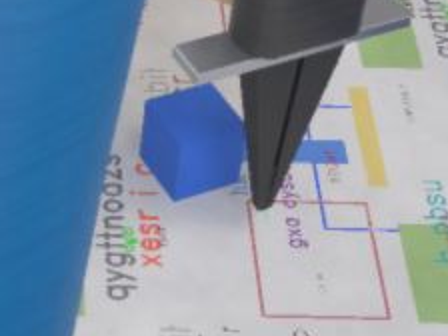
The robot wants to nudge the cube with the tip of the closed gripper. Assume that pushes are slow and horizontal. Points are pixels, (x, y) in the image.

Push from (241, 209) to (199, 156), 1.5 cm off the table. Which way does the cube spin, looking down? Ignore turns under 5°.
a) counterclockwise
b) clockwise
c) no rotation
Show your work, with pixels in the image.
In the image, it goes mostly up.
The center of mass is at (192, 141). Projected to the push's height, it's at (191, 145).
The push's line passes through the center of mass.
Pushing up, through the center of mass, slides it with almost no turn.
Answer: c
